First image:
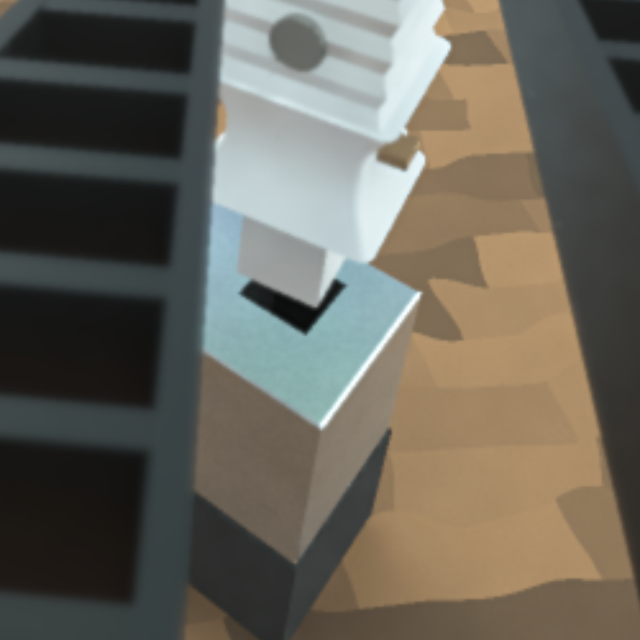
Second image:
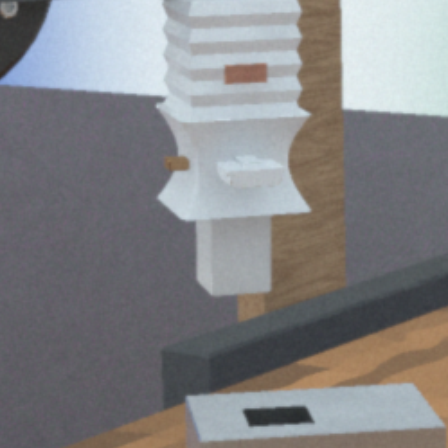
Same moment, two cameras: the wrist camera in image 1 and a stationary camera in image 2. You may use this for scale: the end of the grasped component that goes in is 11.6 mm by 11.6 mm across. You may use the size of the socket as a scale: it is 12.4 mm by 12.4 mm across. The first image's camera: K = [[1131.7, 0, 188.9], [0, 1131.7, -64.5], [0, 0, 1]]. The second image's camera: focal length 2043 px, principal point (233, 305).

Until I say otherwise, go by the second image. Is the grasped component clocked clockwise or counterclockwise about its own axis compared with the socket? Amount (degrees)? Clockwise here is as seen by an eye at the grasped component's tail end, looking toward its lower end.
Counterclockwise, 9°
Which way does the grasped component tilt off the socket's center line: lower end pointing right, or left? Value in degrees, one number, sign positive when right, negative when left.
-1
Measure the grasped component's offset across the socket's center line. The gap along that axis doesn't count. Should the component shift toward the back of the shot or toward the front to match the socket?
Toward the front
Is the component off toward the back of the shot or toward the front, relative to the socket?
Toward the back
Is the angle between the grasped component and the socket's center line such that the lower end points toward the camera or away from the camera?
Away
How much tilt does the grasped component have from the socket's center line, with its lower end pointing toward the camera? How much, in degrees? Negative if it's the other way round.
-2
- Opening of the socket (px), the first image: (292, 289)
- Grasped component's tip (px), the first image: (293, 263)
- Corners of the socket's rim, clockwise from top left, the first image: (281, 246), (347, 285), (305, 335), (237, 293)
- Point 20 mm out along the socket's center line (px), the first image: (306, 196)
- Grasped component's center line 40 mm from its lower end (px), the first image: (331, 17)
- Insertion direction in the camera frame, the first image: [-0.06, 0.85, 0.53]
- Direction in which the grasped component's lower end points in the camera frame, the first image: [-0.07, 0.87, 0.50]
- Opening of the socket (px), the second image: (277, 416)
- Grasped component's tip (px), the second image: (233, 287)
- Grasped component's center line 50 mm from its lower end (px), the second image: (230, 27)
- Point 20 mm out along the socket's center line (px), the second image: (275, 313)
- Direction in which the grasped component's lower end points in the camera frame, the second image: [0.01, 0.97, 0.26]
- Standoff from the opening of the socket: 22.3 mm
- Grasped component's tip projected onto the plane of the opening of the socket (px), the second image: (237, 398)
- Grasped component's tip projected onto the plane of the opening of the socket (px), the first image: (277, 369)
